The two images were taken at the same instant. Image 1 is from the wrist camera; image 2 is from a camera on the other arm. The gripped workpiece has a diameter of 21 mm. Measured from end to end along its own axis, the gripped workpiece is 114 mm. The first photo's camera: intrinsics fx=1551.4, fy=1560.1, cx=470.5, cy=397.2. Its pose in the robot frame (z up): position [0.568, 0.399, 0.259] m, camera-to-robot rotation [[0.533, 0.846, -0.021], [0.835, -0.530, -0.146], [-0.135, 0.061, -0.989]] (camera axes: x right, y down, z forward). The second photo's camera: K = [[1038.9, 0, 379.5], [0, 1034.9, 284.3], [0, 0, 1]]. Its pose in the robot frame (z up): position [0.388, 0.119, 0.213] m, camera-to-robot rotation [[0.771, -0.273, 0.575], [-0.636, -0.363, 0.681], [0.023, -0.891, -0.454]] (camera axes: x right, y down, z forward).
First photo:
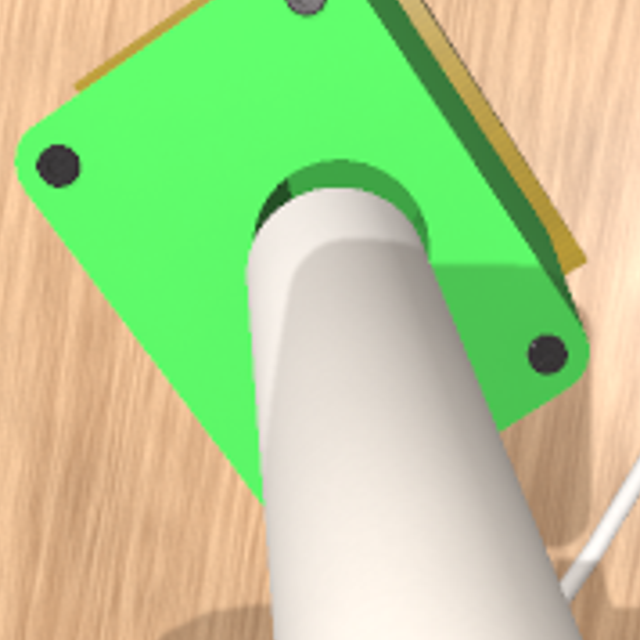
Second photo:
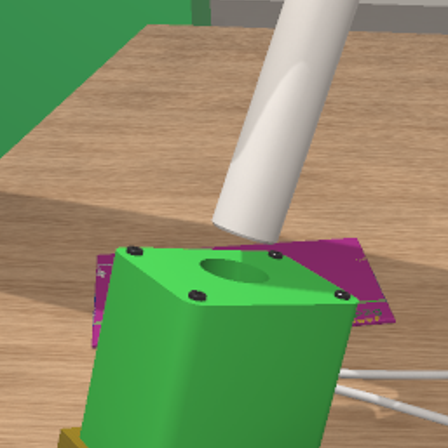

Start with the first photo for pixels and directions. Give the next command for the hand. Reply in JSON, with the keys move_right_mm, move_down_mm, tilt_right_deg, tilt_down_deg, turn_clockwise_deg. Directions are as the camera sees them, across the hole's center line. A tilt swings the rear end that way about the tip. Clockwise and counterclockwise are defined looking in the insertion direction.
{"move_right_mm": -0.1, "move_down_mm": -0.2, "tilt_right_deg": -7, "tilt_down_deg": -6, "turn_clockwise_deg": 0}
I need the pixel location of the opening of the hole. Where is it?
(341, 247)
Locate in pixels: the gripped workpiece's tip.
(337, 272)
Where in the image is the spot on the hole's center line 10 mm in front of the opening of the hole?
(337, 266)
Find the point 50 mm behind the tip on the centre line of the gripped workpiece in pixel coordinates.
(381, 461)
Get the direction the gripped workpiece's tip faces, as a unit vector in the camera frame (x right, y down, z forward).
[-0.16, -0.40, 0.90]
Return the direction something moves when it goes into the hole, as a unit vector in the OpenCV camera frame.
[-0.03, -0.31, 0.95]
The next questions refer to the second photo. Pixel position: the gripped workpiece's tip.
(243, 234)
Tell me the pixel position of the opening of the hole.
(234, 270)
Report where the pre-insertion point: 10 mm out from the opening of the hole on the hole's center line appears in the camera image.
(241, 240)
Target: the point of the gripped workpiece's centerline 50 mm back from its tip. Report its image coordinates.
(296, 78)
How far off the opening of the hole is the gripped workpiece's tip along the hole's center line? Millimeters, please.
12.0 mm
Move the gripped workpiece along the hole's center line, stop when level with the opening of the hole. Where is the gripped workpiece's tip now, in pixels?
(235, 270)
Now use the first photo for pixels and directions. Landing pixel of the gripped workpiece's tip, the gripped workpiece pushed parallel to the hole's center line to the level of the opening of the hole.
(342, 249)
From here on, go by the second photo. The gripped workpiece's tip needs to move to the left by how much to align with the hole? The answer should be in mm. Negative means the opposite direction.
0.2
